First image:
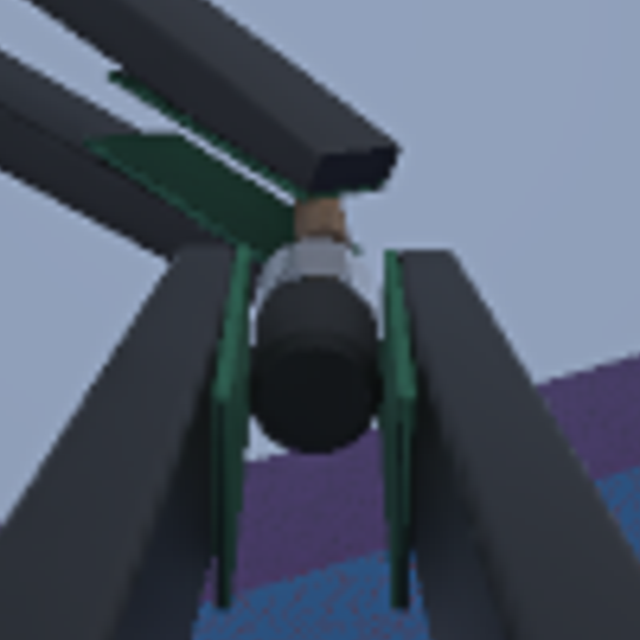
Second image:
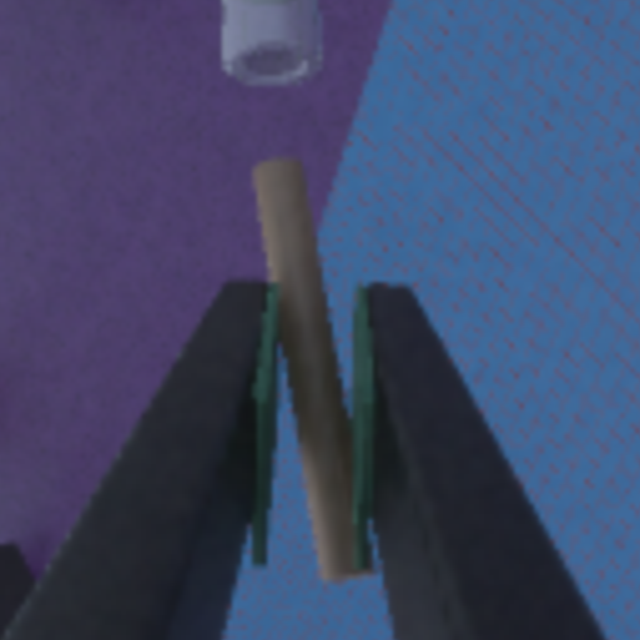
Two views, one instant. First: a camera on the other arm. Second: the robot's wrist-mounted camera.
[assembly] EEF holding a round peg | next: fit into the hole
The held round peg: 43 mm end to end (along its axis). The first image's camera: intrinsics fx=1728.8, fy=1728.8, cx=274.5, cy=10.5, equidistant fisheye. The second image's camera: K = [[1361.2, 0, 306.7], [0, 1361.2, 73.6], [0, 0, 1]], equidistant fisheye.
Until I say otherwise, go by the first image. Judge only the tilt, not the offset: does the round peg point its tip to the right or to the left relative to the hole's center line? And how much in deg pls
Right, 2°
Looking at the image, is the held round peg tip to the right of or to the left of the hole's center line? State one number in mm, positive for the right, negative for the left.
0.8
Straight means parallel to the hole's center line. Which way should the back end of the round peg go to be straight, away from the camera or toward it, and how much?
Toward the camera, 6 degrees.
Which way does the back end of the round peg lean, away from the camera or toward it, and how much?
Away from the camera, 6 degrees.
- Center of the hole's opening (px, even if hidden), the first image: [316, 293]
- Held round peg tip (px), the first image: [325, 255]
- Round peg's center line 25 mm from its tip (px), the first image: [318, 207]
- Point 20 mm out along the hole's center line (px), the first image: [316, 227]
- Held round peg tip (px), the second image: [277, 168]
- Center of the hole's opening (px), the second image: [273, 66]
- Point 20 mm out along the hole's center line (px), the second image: [283, 241]
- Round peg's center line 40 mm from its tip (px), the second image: [344, 549]
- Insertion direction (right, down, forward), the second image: [-0.06, -0.89, 0.46]
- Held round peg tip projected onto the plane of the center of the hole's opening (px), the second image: [272, 69]
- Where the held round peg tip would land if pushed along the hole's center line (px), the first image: [325, 295]
